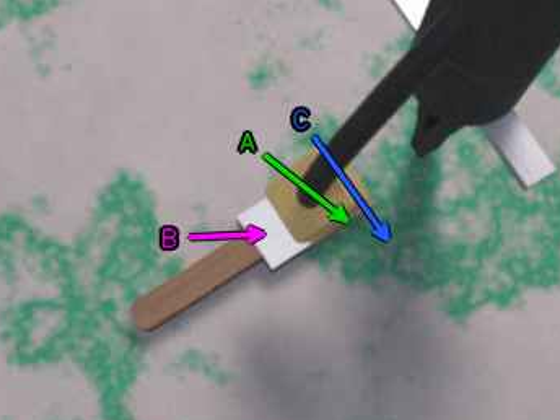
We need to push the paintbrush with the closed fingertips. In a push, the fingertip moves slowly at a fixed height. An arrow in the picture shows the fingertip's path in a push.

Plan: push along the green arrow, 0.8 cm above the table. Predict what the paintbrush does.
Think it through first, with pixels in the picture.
The push goes from [265, 155] to [345, 219].
In the picture, it goes mostly right.
The center of mass is at [261, 241].
The push's line passes above the center of mass.
Pushing right, above the center of mass, turns it clockwise.
Answer: It slides, and turns clockwise by about 25° (seen from above).
